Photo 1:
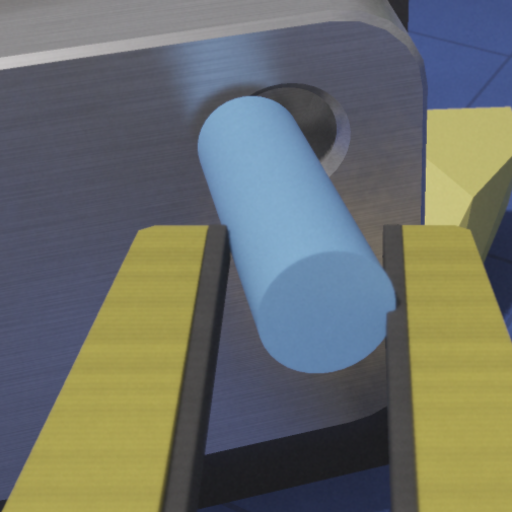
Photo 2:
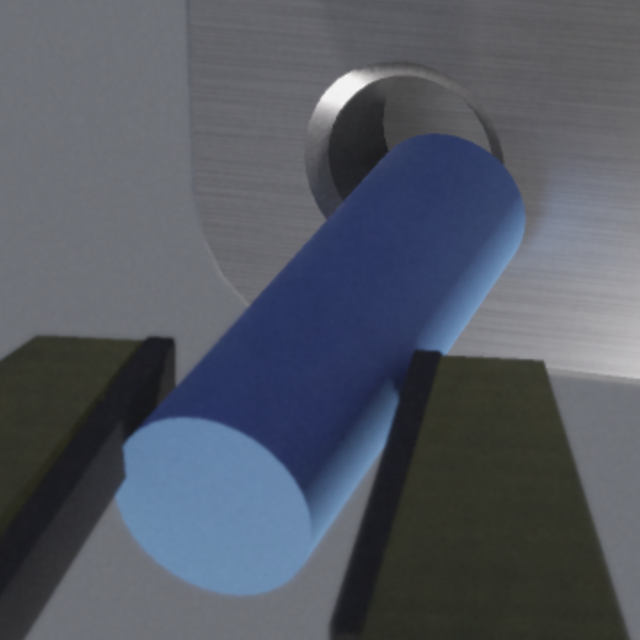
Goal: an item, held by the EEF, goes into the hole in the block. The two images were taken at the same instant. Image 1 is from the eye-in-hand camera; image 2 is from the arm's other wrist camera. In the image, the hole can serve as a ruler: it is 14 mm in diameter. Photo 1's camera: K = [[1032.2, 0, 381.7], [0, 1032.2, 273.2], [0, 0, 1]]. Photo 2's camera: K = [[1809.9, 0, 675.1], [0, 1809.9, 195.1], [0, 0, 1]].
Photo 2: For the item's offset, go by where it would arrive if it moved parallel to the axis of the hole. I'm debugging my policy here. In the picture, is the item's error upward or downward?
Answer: Downward

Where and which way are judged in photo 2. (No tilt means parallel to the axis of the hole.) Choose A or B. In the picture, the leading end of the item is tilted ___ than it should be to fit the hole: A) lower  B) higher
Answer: B

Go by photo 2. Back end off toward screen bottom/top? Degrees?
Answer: Toward screen bottom, 11°

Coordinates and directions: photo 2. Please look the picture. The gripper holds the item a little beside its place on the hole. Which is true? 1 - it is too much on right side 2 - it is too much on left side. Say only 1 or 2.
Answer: 1
